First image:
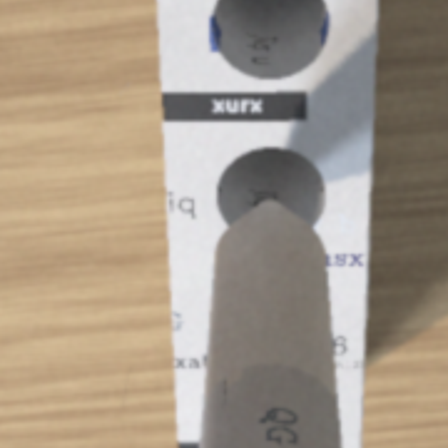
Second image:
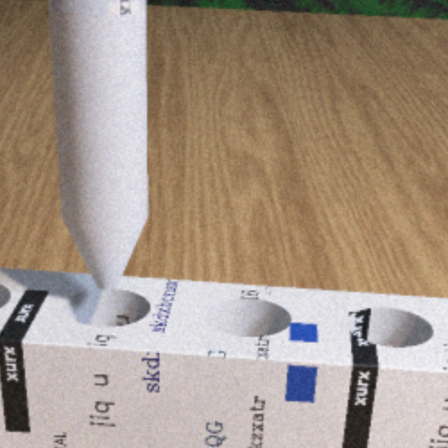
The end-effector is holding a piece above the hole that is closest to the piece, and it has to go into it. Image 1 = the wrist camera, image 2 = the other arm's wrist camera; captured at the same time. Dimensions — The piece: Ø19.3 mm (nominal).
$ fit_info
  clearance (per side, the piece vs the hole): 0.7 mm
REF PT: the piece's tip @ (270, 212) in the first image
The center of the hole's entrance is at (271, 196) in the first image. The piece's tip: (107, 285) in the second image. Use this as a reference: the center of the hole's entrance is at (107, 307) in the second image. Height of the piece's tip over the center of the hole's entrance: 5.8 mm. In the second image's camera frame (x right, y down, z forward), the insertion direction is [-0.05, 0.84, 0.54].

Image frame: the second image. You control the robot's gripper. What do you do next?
It's lined up and straight, so push it straight in.
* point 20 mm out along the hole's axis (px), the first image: (271, 250)
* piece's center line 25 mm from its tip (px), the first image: (270, 284)
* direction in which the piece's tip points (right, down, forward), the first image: [0.05, -0.46, 0.89]
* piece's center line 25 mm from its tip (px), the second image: (103, 181)
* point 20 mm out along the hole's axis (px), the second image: (104, 227)
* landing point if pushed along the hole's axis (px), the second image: (107, 307)
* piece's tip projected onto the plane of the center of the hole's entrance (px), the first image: (270, 197)
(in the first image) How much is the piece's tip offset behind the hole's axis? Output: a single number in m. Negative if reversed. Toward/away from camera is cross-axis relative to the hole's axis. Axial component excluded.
0.0001
